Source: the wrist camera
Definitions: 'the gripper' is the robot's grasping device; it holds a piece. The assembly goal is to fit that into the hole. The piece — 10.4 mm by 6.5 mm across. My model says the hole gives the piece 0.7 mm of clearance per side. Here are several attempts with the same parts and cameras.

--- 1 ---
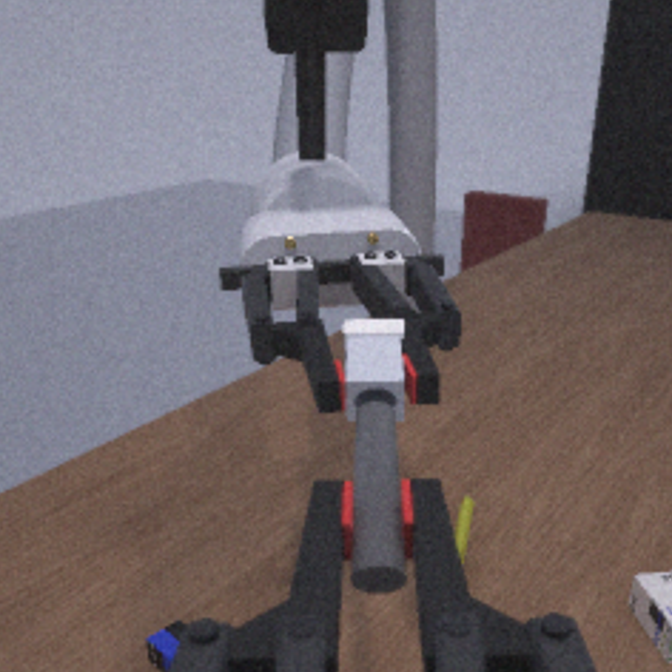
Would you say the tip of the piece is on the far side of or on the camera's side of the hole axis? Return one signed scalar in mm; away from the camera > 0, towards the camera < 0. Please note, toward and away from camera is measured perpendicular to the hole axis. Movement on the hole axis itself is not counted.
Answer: 0
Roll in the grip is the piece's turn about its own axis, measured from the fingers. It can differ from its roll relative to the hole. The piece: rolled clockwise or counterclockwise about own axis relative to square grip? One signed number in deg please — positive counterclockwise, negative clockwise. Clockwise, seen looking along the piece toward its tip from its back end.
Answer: 0
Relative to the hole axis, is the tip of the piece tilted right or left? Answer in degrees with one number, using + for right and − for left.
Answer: 0

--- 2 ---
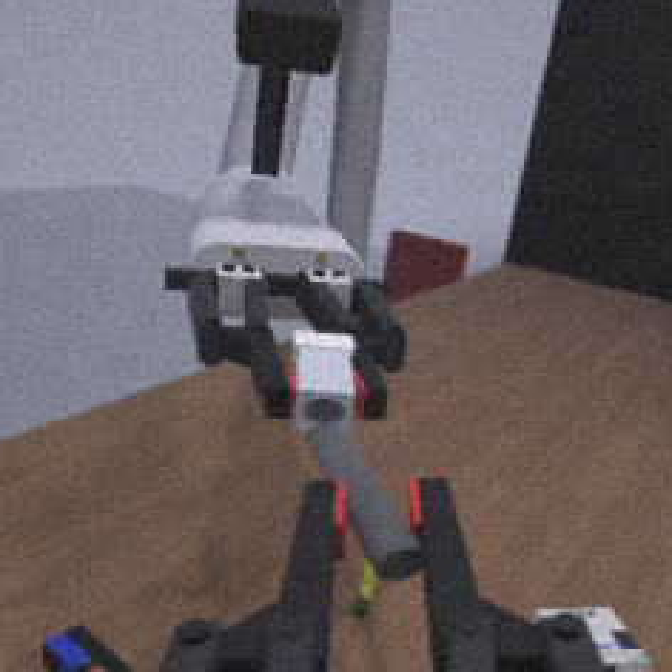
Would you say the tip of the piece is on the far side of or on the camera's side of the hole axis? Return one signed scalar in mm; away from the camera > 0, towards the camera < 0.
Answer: 2
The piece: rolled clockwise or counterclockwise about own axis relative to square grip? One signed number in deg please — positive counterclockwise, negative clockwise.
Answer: 11
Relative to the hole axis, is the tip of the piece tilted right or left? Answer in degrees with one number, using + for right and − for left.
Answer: -11

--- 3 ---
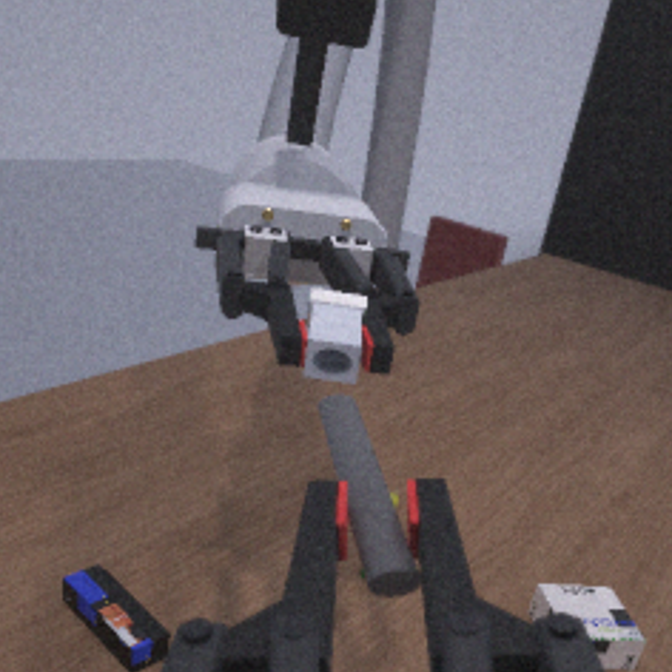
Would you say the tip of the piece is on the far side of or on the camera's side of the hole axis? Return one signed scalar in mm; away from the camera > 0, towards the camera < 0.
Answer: 1
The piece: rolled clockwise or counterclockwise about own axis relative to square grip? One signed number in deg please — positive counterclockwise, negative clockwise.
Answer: -6
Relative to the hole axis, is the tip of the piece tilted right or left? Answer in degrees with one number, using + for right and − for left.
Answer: -11

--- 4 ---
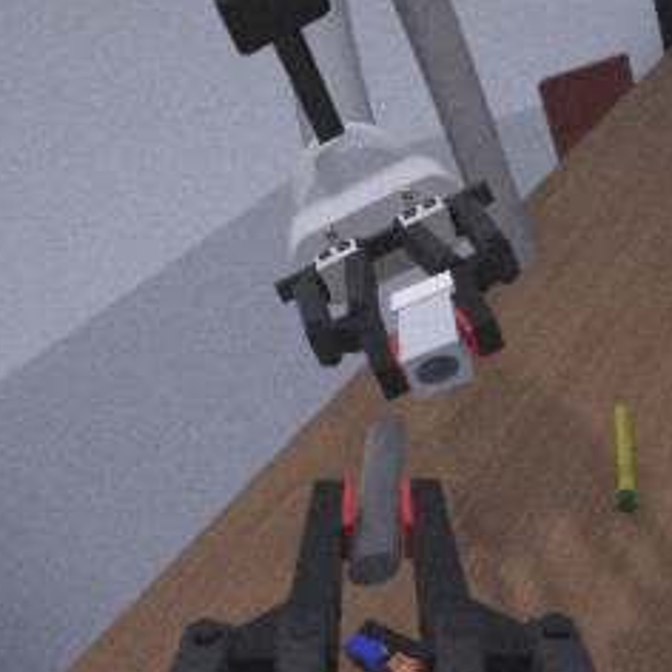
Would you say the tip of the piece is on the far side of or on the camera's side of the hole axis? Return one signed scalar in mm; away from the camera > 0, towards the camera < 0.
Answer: 15
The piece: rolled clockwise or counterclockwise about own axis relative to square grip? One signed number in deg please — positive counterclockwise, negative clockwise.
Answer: 22
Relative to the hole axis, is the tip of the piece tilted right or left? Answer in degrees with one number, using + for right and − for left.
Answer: 1
